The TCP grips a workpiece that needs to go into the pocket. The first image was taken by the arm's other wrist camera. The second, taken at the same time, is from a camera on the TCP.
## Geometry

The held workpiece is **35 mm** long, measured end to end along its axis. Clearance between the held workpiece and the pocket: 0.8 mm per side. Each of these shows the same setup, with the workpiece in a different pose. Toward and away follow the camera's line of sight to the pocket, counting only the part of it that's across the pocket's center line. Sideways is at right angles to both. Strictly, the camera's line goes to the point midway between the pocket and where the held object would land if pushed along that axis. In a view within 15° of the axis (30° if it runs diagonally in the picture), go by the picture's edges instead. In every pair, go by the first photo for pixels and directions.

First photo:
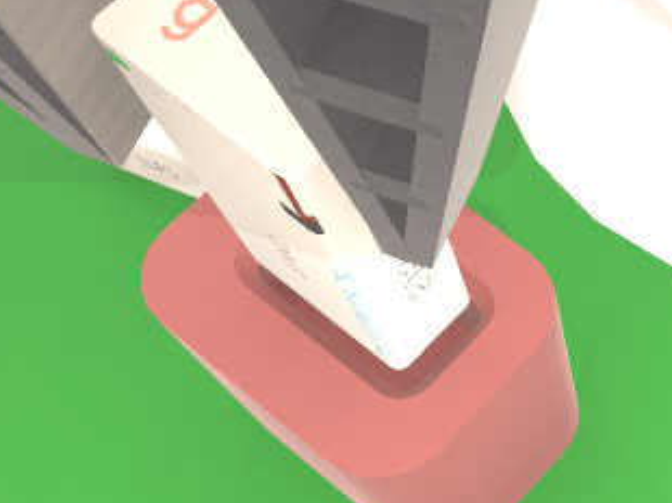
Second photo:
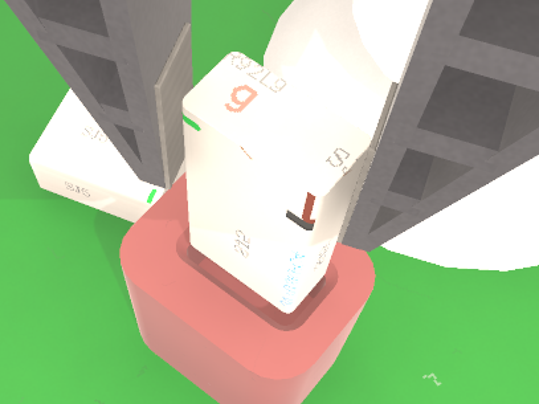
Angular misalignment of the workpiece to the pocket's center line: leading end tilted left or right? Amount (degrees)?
0 degrees
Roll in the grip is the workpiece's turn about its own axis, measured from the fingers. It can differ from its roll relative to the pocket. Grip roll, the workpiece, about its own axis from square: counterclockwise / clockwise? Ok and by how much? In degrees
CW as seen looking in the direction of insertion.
19 degrees clockwise
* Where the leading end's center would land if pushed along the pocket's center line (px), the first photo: (364, 283)

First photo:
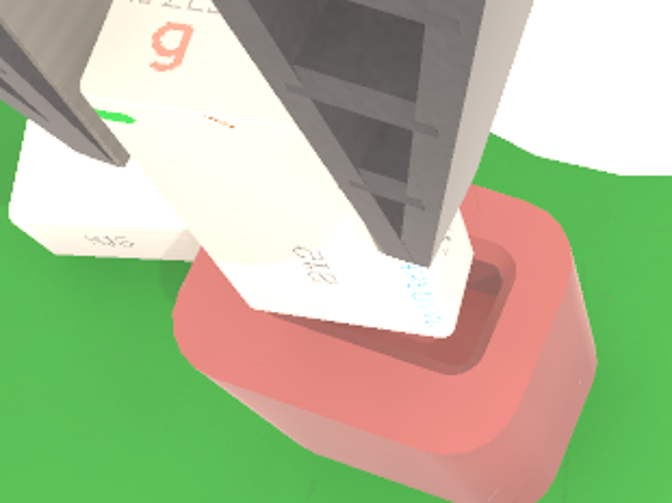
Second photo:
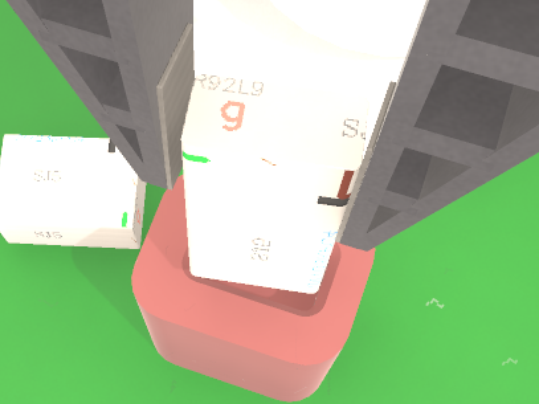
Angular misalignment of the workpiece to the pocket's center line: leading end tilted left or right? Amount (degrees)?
2 degrees left
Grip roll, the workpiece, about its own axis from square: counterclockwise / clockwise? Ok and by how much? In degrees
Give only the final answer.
10 degrees counterclockwise
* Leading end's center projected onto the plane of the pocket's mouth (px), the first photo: (376, 297)

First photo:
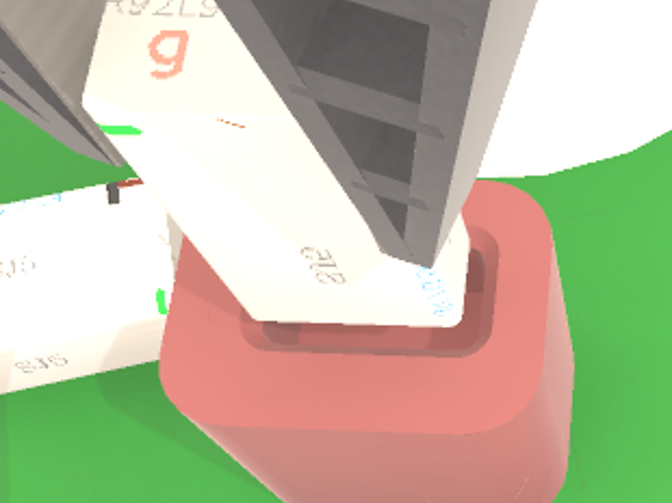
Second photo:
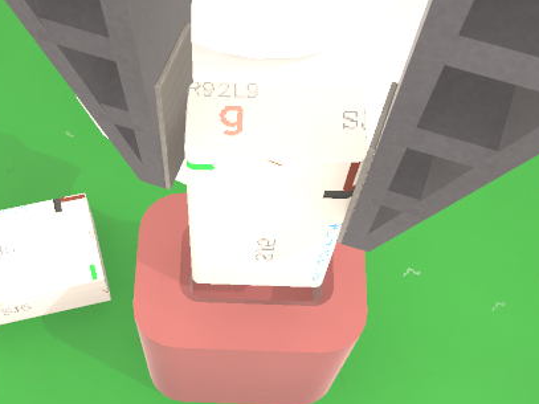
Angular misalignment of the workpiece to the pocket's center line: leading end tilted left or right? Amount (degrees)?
0 degrees
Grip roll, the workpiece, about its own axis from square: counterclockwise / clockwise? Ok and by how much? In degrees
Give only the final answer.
18 degrees counterclockwise
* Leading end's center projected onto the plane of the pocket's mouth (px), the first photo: (369, 291)

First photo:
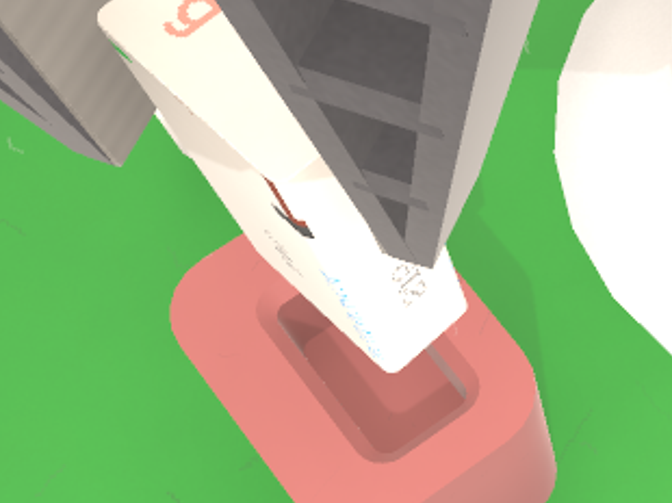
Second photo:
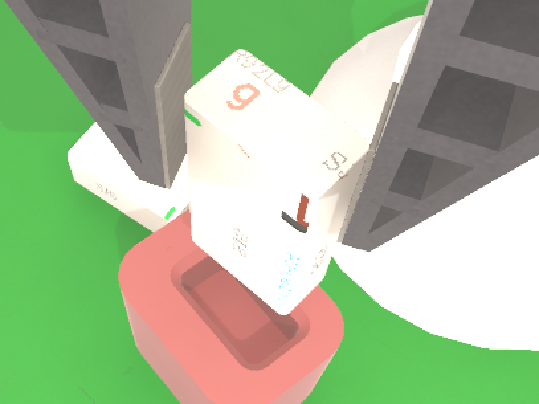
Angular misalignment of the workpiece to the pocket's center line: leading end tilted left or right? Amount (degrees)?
0 degrees
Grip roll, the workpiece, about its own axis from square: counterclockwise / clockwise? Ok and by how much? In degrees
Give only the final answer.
24 degrees clockwise
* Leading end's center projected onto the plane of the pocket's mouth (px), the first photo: (388, 327)

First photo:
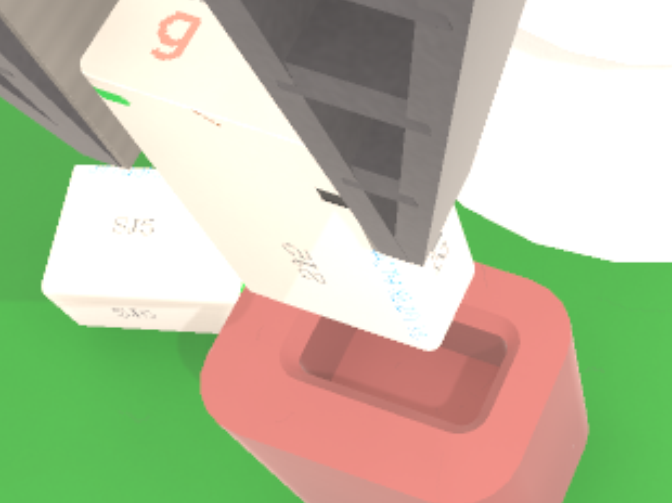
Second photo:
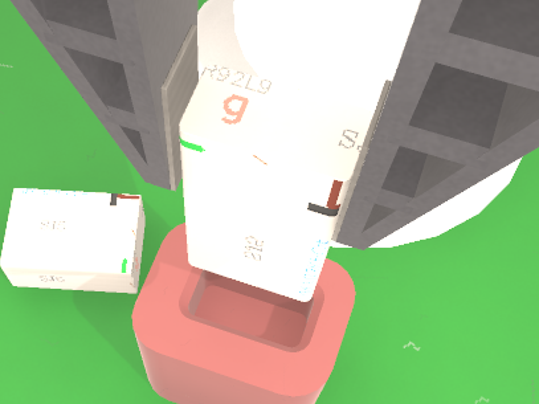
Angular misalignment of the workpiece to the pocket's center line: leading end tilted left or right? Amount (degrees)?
0 degrees
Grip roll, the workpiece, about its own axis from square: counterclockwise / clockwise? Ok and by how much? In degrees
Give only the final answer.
0 degrees
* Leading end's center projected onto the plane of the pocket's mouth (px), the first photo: (400, 347)

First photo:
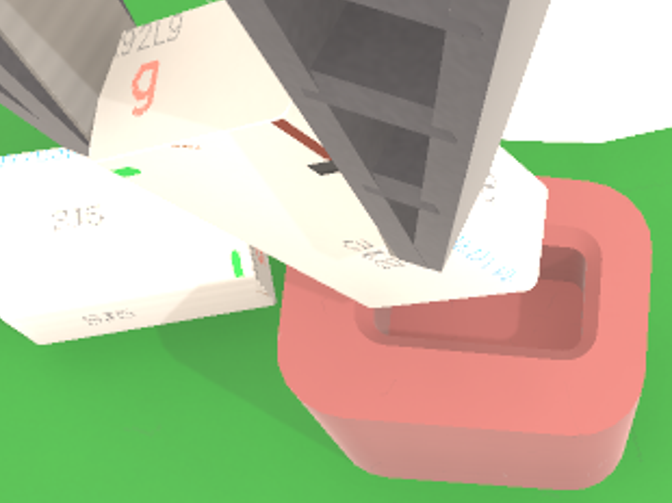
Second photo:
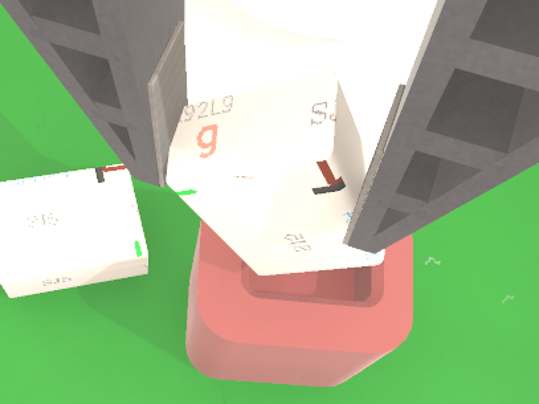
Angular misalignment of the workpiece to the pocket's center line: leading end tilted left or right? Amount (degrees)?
31 degrees right
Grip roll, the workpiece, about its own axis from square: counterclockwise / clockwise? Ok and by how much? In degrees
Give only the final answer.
16 degrees counterclockwise
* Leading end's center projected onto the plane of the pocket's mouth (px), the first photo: (461, 288)
